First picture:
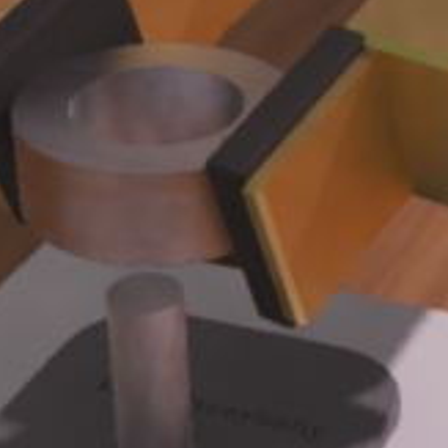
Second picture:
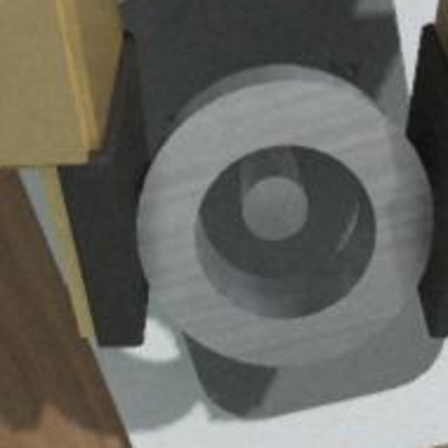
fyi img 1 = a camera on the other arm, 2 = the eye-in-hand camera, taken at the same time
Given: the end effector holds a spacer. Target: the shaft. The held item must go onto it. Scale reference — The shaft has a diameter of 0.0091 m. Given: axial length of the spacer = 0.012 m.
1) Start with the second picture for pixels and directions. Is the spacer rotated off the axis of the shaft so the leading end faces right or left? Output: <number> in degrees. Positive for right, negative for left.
0
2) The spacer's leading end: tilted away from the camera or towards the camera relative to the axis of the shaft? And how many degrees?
0°
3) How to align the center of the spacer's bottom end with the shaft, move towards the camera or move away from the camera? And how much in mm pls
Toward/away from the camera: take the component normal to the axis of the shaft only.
4.3 mm away
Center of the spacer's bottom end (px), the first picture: (163, 194)
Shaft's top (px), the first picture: (145, 292)
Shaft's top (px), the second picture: (275, 209)
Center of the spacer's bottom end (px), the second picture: (279, 203)
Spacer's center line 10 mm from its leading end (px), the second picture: (284, 230)
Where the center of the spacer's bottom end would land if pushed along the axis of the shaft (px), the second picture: (274, 178)
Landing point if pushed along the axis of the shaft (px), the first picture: (168, 276)
